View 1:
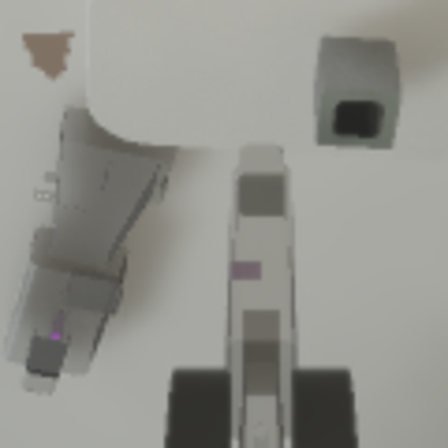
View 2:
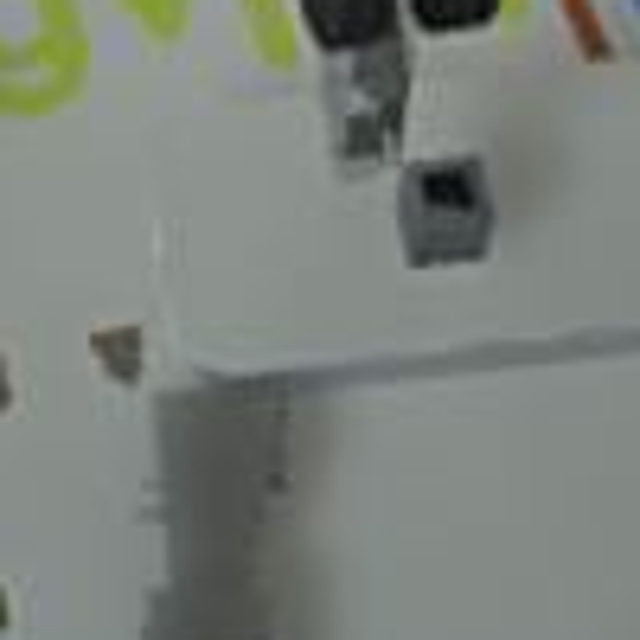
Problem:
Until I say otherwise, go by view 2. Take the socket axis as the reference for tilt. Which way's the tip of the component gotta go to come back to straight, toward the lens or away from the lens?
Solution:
Away
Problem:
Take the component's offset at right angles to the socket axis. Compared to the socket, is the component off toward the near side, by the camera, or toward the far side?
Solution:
Toward the near side, 3.4 mm.
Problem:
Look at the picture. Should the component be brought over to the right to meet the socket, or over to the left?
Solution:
right
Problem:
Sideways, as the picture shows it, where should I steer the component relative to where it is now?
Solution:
Further right
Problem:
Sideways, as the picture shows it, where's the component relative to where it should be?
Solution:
Too far left
